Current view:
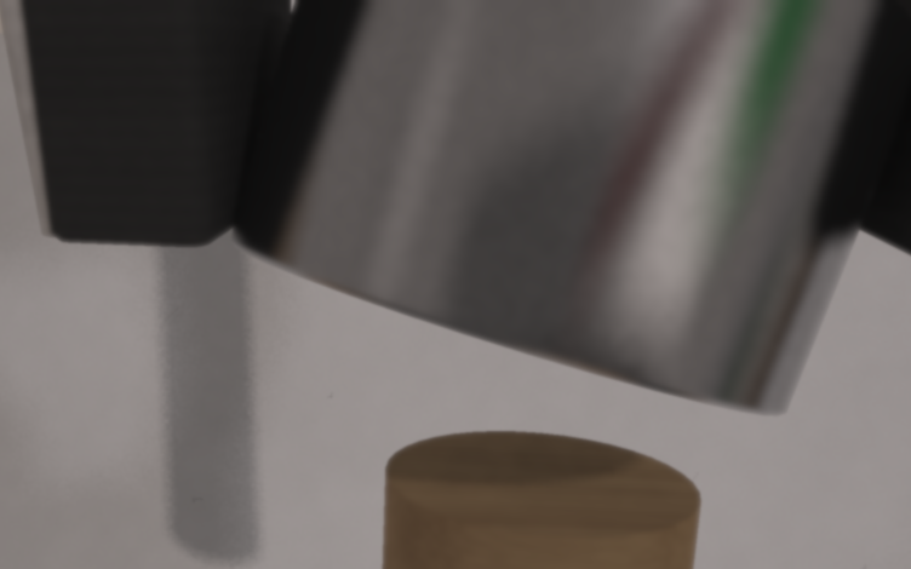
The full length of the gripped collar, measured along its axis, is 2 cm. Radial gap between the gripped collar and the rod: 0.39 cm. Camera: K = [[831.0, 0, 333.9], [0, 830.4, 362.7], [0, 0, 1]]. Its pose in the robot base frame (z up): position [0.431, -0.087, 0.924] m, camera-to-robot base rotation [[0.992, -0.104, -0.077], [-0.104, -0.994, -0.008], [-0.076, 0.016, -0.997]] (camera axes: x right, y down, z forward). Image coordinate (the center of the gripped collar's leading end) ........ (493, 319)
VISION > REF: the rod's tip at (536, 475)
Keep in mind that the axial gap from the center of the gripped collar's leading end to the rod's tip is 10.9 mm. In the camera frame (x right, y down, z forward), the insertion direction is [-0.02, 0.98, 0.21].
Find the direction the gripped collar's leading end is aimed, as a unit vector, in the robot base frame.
[-0.39, -0.91, -0.13]
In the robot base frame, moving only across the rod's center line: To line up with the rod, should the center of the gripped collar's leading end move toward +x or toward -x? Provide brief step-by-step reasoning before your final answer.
Move to the right ≈ 3.6 mm, along [0.98, -0.16, 0.14]
Move further from the camera ≈ 0.1 mm, along [0.17, 0.17, -0.97]
x: 3.6 × 0.98 + 0.1 × 0.17 = 3.5 mm
Answer: +x
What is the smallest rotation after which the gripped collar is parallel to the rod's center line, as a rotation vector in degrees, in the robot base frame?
[3, -3, 15]
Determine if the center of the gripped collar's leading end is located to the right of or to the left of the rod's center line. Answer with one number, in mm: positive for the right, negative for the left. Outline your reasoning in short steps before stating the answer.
Leading end at (493, 319), rod at (536, 475)
Gap along the axis ≈ 10.9 mm
Pushed straight on, it lands at (484, 470)
Its miss has a component of 52.3 px to the left
Scale that way ≈ 14.51 px/mm
Offset = 52.3 / 14.51 = 3.6 mm
Answer: -3.6
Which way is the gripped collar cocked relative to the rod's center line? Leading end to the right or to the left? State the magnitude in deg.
15° left
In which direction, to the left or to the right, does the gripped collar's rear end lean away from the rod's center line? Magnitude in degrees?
15° right
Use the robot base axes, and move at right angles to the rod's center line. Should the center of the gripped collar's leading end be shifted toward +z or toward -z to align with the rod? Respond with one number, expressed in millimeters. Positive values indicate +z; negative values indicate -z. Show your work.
Move to the right ≈ 3.6 mm, along [0.98, -0.16, 0.14]
Move further from the camera ≈ 0.1 mm, along [0.17, 0.17, -0.97]
z: 3.6 × 0.14 + 0.1 × -0.97 = 0.4 mm
Answer: 0.4
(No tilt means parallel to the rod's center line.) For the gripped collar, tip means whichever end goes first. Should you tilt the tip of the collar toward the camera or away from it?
away
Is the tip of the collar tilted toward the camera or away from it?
toward
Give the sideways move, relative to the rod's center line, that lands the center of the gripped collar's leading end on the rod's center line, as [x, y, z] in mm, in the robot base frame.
[3.5, -0.6, 0.4]
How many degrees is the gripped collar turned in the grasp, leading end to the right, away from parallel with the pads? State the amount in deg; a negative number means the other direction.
-15
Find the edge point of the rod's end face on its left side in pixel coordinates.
(387, 461)
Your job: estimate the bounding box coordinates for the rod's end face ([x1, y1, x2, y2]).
[386, 431, 700, 538]
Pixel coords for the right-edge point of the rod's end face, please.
(697, 489)
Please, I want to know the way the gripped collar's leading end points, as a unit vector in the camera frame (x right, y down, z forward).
[-0.28, 0.94, 0.16]
